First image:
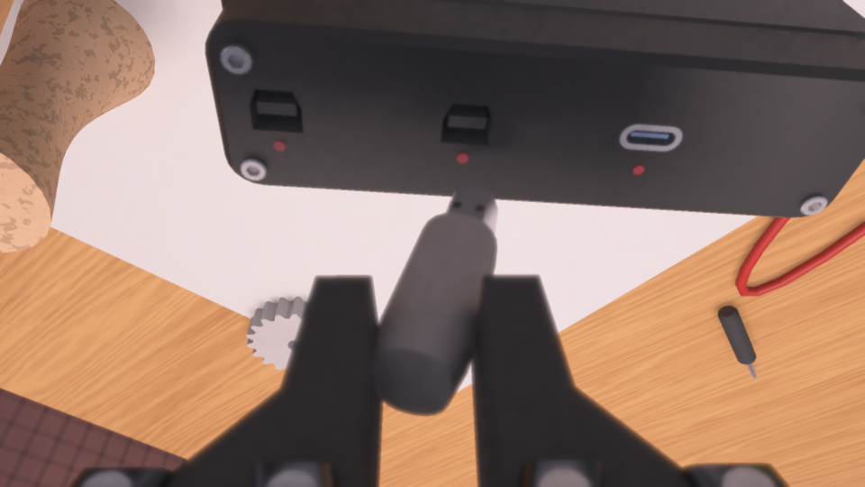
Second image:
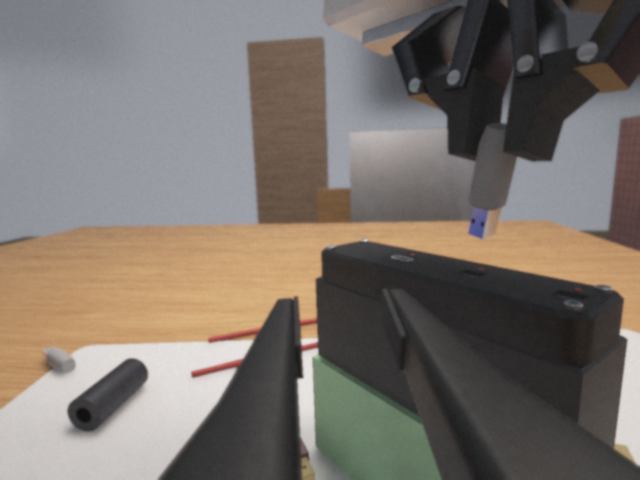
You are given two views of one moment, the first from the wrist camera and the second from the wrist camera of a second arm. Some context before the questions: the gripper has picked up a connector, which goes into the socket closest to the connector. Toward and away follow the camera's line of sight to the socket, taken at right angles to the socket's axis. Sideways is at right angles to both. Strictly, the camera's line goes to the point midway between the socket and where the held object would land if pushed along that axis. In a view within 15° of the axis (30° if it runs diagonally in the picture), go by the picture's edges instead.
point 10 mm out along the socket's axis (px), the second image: [471, 246]
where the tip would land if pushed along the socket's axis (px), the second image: [478, 269]
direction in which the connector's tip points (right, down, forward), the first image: [0.23, -0.55, 0.80]
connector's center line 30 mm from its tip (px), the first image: [429, 331]
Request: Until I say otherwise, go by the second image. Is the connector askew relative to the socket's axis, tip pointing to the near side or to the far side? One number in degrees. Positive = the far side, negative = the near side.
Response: 16
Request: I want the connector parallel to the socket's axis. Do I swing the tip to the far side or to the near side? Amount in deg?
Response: near side, 16 deg
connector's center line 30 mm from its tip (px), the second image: [497, 153]
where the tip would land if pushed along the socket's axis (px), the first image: [469, 158]
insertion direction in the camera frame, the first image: [-0.01, -0.70, 0.71]
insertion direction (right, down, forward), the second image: [0.03, 0.98, 0.19]
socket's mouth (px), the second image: [470, 273]
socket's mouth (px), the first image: [467, 125]
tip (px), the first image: [473, 208]
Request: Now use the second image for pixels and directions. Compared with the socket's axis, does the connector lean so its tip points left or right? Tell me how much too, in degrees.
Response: left, 8 deg
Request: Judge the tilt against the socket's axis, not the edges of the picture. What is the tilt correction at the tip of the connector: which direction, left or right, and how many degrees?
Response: Right, 8°
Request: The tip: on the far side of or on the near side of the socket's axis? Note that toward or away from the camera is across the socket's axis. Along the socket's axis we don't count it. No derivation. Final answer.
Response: far side
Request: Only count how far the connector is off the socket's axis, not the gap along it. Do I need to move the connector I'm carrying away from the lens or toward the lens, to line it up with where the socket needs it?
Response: I need to move it toward the lens.
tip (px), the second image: [480, 233]
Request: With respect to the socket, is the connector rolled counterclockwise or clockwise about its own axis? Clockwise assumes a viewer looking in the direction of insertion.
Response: counterclockwise
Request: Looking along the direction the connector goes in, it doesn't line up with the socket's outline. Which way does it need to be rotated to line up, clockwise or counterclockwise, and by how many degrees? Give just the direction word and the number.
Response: clockwise 5
